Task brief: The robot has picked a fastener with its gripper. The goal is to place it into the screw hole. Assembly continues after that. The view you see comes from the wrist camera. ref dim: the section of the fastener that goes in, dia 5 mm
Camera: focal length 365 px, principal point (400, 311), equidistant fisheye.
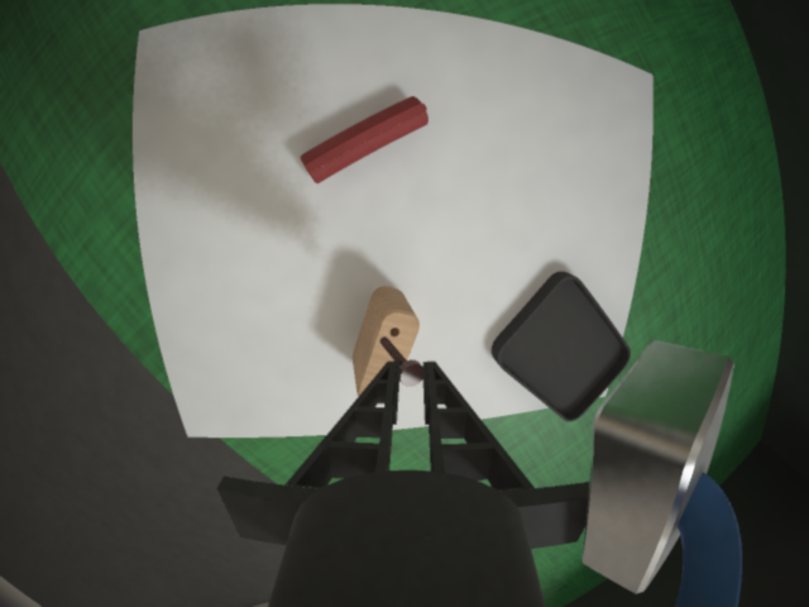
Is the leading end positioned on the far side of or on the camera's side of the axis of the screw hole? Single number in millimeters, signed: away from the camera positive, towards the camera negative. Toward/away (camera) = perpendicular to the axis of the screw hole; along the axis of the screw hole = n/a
-4.3

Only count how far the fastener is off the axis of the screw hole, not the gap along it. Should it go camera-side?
No.

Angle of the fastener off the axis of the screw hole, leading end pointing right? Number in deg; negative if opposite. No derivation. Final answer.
-12

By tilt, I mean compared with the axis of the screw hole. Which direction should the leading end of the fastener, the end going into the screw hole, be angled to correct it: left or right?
right

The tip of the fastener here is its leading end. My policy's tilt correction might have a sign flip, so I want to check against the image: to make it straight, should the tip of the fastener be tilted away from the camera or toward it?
The tip should be tilted away from the camera.

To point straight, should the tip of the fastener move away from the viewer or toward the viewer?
away

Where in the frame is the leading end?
(383, 340)

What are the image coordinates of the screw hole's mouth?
(394, 332)

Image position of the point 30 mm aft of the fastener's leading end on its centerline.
(406, 368)

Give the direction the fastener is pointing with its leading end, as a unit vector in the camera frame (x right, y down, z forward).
[-0.39, -0.35, 0.85]

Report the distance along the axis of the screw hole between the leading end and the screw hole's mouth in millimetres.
13.6 mm

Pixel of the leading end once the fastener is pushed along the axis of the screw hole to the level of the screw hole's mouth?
(380, 330)
